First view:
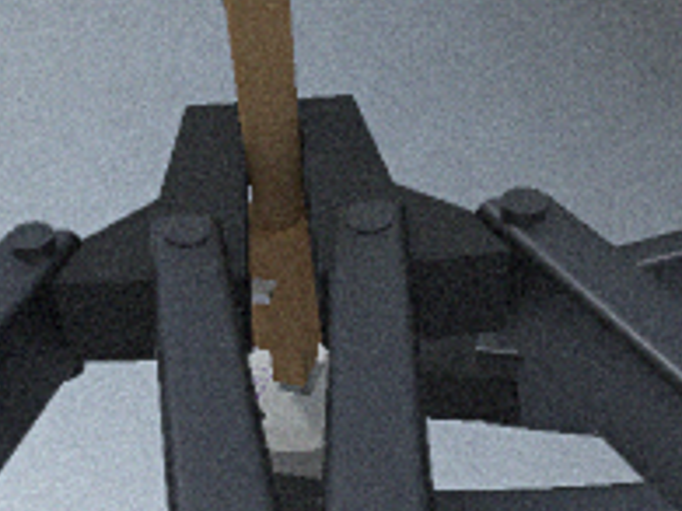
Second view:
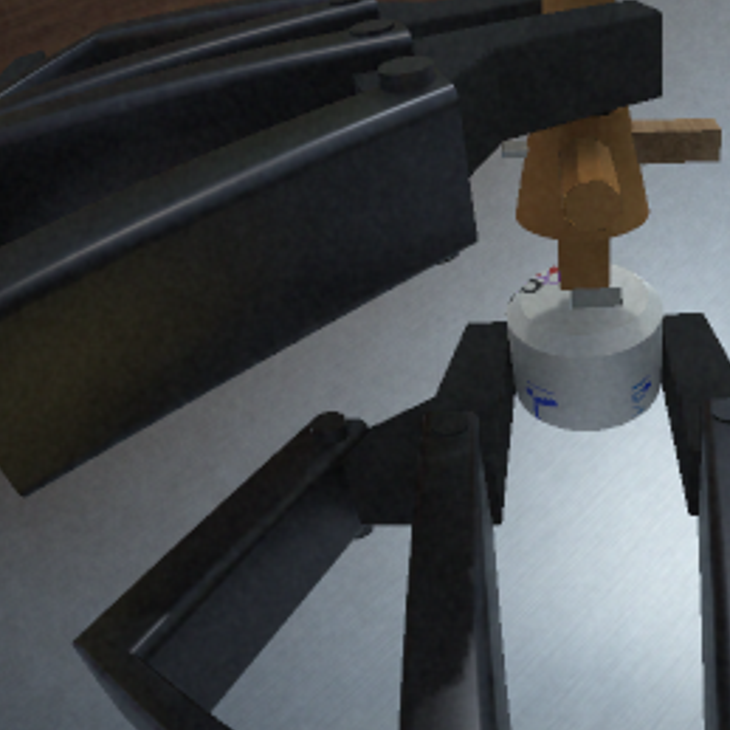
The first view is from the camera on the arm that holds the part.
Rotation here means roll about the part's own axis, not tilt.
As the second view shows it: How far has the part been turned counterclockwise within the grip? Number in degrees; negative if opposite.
-21.6
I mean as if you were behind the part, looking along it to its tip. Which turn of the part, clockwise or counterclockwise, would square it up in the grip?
counterclockwise
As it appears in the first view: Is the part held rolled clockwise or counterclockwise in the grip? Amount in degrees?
clockwise, 21.6°
